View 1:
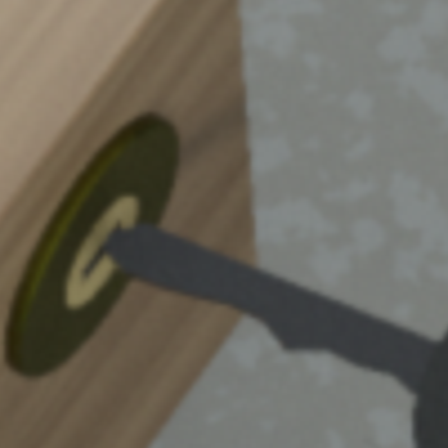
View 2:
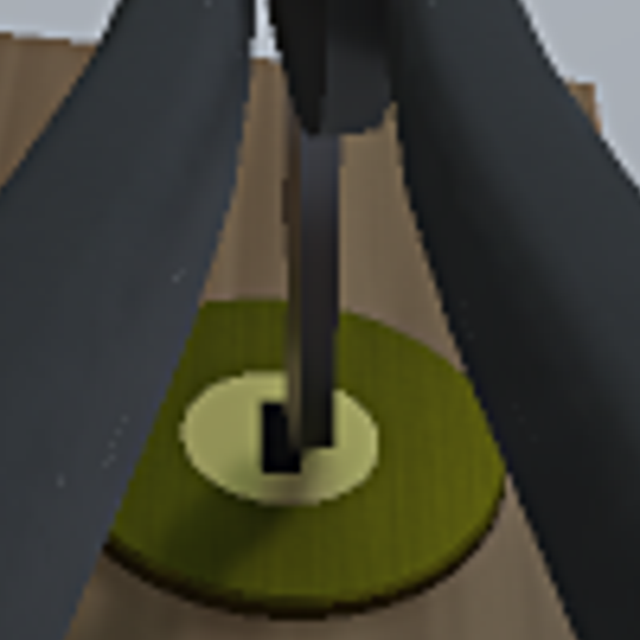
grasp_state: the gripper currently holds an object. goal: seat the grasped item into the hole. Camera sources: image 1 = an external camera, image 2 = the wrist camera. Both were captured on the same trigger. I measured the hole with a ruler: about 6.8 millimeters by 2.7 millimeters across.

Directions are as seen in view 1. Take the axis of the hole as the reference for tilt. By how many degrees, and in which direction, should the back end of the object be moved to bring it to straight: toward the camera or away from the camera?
8.7°, toward the camera

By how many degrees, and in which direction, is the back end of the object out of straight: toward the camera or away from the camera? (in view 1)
8.7°, away from the camera
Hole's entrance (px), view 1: (101, 251)
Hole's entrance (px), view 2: (280, 437)
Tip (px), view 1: (105, 243)
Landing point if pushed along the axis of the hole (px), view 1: (102, 241)
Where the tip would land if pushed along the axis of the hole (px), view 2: (306, 442)
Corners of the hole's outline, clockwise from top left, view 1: (120, 218), (121, 231), (82, 284), (81, 271)
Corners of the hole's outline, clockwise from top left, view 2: (260, 399), (302, 403), (302, 475), (257, 472)
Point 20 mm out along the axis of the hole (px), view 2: (312, 190)

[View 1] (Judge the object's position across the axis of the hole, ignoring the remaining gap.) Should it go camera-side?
No.
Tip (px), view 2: (307, 438)
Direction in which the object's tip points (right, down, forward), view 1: [-0.93, -0.38, 0.02]
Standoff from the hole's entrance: 0 mm

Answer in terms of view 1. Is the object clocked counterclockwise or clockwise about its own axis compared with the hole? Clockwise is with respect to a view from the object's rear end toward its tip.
Counterclockwise
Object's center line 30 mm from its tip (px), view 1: (391, 359)

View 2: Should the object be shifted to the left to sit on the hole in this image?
Yes

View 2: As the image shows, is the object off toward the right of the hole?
Yes
